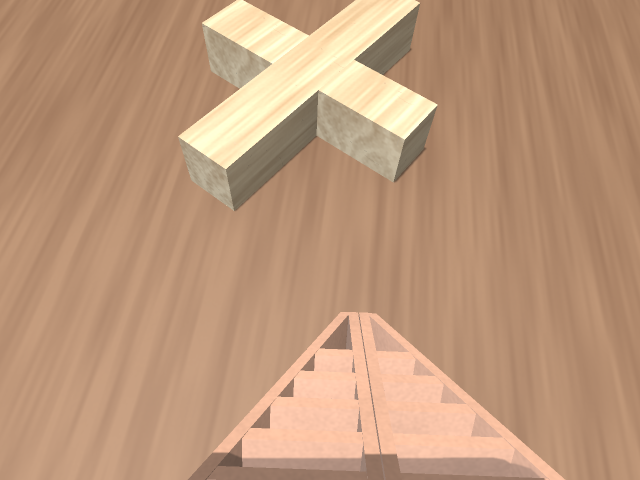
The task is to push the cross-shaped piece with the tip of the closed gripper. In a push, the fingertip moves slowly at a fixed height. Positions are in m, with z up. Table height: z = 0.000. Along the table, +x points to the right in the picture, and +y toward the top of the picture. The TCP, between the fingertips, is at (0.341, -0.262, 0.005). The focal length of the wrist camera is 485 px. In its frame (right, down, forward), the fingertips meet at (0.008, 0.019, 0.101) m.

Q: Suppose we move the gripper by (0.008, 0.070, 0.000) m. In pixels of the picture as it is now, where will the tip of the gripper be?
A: (375, 98)

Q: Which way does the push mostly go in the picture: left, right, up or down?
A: up

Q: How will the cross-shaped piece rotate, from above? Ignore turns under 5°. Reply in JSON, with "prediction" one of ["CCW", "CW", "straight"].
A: {"prediction": "CCW"}

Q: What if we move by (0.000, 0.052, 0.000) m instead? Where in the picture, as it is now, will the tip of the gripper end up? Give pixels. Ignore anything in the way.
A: (349, 144)

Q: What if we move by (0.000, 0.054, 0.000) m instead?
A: (348, 138)

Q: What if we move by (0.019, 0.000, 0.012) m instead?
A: (461, 310)
